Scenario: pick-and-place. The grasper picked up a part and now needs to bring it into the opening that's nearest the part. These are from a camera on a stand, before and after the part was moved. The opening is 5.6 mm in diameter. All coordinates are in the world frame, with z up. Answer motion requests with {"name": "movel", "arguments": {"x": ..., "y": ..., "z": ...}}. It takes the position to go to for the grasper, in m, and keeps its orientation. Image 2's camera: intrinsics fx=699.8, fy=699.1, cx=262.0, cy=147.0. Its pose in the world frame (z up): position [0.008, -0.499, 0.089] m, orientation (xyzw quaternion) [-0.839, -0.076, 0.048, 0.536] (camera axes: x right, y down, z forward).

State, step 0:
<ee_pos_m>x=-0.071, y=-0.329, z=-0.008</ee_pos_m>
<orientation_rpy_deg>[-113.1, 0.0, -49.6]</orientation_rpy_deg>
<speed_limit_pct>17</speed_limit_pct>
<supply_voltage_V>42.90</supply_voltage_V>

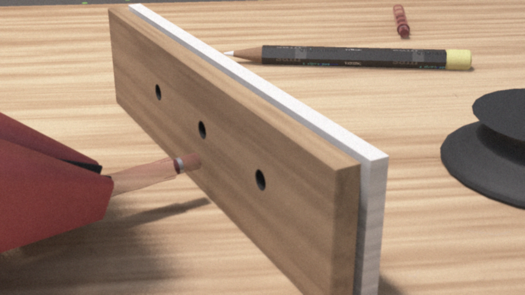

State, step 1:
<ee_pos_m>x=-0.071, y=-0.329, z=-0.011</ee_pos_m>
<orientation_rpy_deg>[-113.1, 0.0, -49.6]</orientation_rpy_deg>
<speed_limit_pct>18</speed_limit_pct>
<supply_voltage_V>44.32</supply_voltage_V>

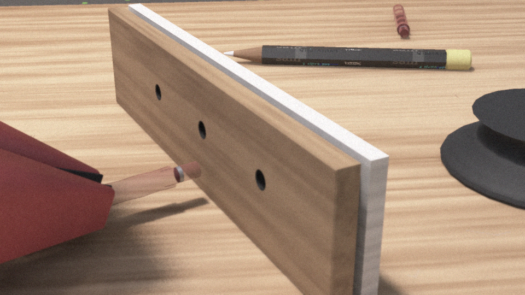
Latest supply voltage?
44.32 V

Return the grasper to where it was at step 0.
{"name": "movel", "arguments": {"x": -0.071, "y": -0.329, "z": -0.008}}
